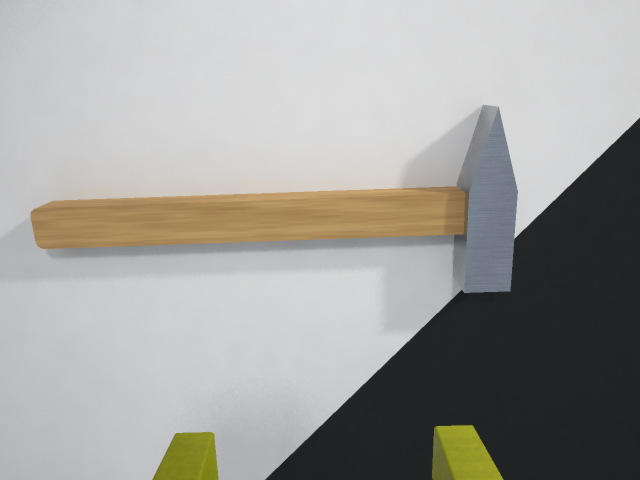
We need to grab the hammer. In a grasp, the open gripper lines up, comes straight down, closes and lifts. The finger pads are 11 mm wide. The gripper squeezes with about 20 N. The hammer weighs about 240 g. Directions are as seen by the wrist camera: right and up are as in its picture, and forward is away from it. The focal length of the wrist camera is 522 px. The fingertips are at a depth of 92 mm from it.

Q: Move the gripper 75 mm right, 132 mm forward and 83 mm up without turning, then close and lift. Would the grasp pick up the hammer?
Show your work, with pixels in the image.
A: Open fingertips: [453, 136] and [541, 133]
Their height above the table: 9 mm
Way in: clear.
The fingers overlap it by 11 mm from their tips.
Width at the pads: 9 mm
Once gripped, the pads press on it about 15° from head-on.
Weight: about 240 g
Center of mass: [452, 216], 38 mm horizontally from the middle of where it's gripped
The pads can hold that.
Answer: Yes.

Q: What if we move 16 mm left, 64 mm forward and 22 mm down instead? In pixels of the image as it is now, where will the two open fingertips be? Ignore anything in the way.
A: [205, 441] and [332, 438]

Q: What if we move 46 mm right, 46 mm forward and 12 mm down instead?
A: [424, 432] and [568, 428]

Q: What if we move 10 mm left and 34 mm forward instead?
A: [204, 399] and [362, 395]

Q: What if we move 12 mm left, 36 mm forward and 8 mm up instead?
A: [197, 365] and [353, 361]
